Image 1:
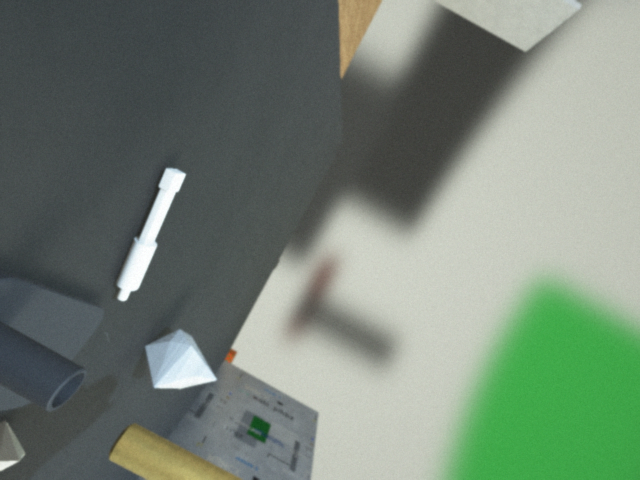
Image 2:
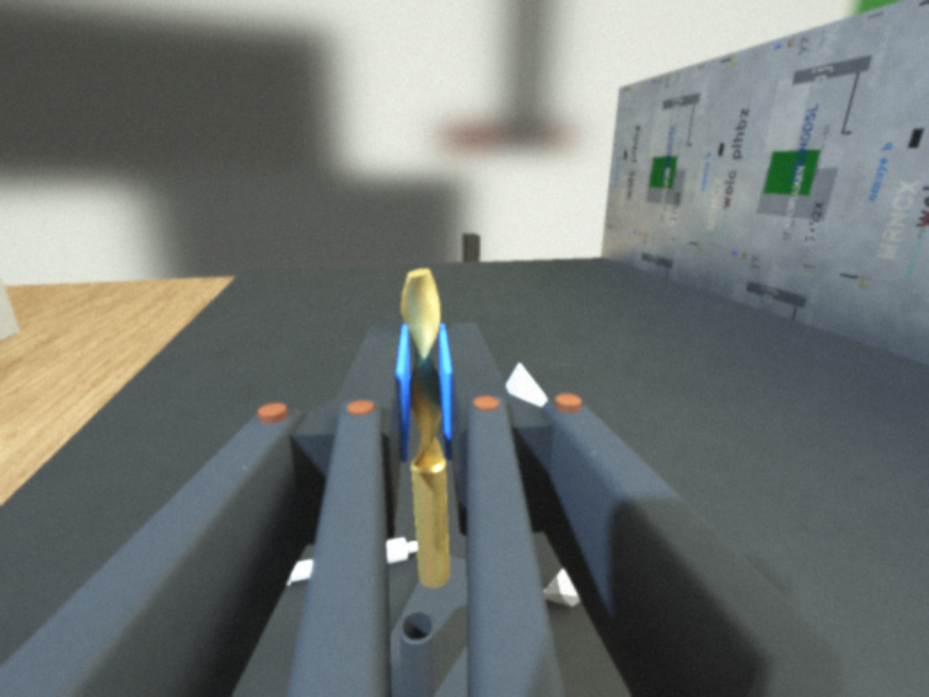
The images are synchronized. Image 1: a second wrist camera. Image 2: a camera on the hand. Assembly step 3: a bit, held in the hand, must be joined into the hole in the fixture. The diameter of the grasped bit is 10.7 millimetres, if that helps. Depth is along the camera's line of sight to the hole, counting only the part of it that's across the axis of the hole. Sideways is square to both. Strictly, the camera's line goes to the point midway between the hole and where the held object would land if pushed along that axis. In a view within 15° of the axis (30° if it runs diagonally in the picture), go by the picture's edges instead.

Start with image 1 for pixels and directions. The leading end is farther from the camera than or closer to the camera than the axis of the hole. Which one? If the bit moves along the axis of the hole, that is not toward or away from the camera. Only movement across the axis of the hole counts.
farther
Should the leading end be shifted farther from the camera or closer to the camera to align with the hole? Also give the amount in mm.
closer, 5 mm
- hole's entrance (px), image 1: (68, 389)
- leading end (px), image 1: (119, 439)
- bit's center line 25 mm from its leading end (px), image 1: (190, 476)
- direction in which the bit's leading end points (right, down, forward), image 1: [-0.88, -0.47, -0.01]
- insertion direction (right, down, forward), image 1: [-0.87, -0.49, 0.00]
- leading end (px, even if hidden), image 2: (434, 577)
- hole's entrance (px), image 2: (417, 625)
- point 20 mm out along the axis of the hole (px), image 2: (415, 583)
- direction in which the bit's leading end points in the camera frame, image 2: [0.02, 0.94, 0.35]
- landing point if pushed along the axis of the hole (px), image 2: (435, 622)
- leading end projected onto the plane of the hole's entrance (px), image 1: (61, 406)
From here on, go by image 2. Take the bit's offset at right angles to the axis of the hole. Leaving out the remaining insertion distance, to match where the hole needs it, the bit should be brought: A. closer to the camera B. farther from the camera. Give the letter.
A
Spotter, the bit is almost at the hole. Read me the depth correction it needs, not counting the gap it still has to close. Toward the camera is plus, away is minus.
+1 mm
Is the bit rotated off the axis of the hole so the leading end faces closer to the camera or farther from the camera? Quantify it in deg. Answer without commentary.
0°
